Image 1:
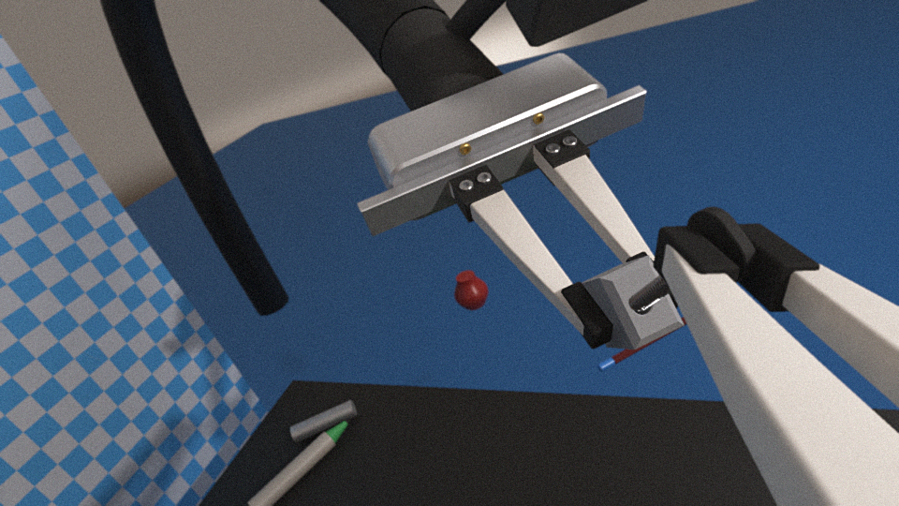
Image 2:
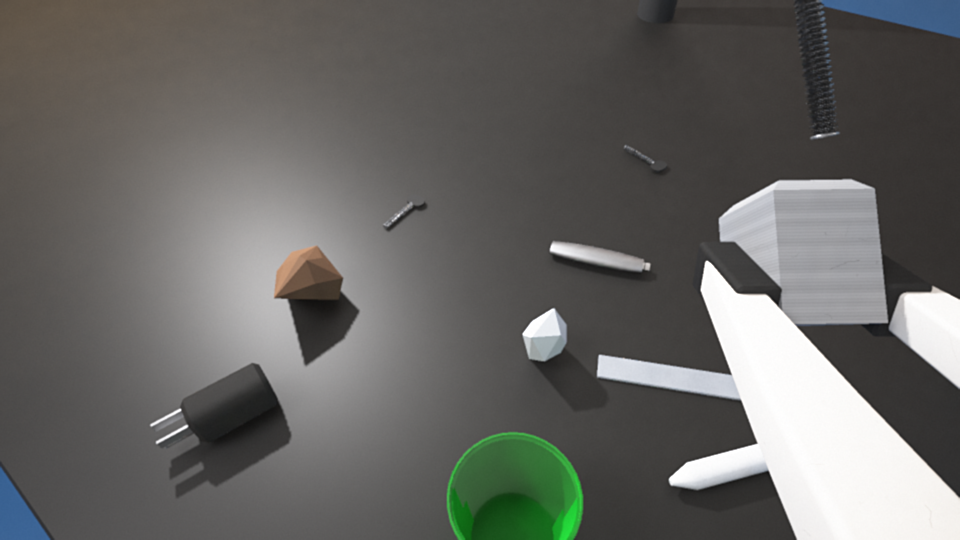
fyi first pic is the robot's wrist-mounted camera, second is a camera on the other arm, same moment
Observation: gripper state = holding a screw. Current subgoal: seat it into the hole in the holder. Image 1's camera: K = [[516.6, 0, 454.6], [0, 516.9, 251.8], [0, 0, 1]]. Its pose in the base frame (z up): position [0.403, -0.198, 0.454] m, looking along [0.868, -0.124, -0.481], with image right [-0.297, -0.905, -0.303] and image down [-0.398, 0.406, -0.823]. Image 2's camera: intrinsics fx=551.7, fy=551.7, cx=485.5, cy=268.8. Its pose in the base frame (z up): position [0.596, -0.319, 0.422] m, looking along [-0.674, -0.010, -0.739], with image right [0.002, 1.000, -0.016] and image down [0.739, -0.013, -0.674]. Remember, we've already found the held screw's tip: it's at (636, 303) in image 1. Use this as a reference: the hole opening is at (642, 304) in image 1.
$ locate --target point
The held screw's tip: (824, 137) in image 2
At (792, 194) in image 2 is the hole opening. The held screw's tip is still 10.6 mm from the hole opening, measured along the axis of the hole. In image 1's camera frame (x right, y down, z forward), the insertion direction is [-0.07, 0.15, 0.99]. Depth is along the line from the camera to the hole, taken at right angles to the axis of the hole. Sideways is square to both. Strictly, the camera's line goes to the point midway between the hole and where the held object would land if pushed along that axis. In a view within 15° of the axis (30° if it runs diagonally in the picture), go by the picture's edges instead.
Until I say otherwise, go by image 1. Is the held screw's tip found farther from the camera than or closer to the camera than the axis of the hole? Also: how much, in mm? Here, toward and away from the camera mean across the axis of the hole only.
closer, 6.2 mm
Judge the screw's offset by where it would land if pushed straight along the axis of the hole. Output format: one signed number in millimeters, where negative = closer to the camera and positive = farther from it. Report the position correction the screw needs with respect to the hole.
6.2
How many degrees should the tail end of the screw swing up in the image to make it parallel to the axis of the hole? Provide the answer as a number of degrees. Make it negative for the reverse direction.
-15
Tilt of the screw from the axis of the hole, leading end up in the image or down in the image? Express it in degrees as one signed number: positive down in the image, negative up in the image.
15
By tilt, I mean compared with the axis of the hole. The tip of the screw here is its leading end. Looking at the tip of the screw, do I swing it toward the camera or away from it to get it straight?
Away
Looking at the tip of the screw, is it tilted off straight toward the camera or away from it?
Toward
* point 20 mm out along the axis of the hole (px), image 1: (674, 300)
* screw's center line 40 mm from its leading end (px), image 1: (723, 242)
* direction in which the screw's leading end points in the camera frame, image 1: [-0.13, 0.40, 0.91]
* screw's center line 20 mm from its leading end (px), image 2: (811, 31)
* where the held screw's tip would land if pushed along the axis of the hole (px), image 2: (829, 190)
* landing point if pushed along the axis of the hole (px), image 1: (621, 305)
